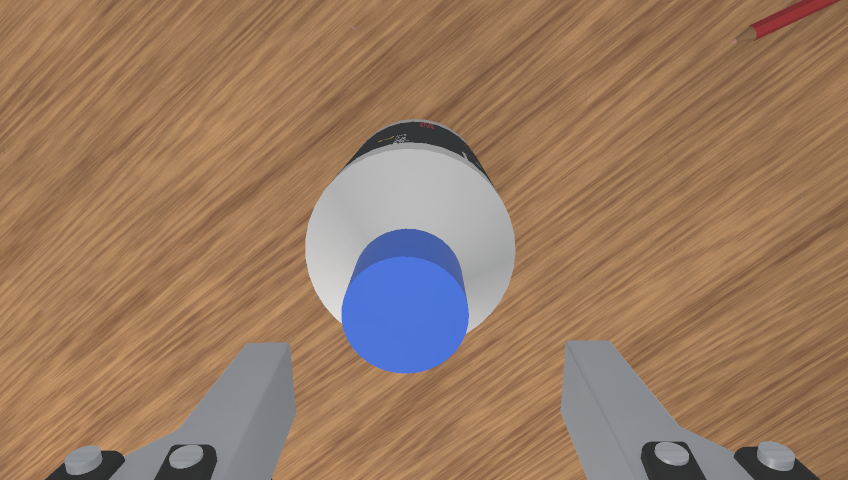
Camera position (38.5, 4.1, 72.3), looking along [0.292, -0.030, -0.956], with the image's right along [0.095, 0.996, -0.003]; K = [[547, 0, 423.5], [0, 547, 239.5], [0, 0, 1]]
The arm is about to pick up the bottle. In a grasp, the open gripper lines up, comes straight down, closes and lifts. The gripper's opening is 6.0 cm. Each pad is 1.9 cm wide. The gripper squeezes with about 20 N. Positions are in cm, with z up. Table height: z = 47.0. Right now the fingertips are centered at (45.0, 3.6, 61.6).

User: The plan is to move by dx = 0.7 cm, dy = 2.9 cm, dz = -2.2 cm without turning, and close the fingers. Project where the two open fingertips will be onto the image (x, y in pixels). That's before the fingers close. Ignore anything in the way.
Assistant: (427, 349) and (655, 347)

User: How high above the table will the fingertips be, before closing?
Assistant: 12.4 cm

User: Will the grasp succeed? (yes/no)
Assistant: no

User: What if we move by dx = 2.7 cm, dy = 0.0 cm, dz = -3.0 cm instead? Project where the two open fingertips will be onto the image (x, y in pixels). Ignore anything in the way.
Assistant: (333, 404) and (541, 403)

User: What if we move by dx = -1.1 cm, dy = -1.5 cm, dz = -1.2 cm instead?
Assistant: (236, 318) and (487, 316)

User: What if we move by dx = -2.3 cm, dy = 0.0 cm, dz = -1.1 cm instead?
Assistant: (287, 267) and (549, 265)

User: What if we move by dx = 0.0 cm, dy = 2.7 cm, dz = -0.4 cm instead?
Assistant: (413, 360) and (676, 358)

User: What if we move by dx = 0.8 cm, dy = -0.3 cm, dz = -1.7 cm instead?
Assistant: (303, 372) and (537, 371)

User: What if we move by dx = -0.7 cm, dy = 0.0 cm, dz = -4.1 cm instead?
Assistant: (321, 284) and (528, 282)

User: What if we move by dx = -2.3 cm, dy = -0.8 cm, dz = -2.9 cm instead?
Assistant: (274, 245) and (503, 243)

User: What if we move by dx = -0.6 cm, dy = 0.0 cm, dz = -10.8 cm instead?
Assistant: (352, 224) and (498, 223)
